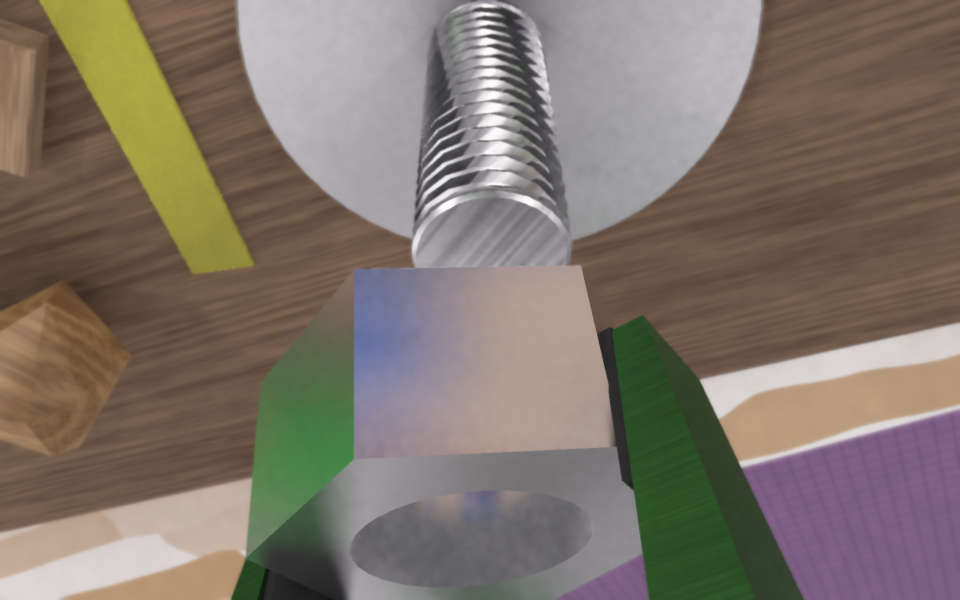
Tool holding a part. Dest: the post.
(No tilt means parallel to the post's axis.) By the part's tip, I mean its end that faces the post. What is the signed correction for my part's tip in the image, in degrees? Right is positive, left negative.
5.2°

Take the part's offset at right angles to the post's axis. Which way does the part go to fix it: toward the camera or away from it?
Away from the camera, 4.8 mm.

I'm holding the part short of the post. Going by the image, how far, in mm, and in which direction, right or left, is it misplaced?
4.5 mm, left

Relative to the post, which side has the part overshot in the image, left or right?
Left

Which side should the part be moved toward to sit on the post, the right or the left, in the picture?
right

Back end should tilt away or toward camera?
toward

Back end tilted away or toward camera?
away

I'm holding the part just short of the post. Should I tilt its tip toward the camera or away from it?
Away from the camera.
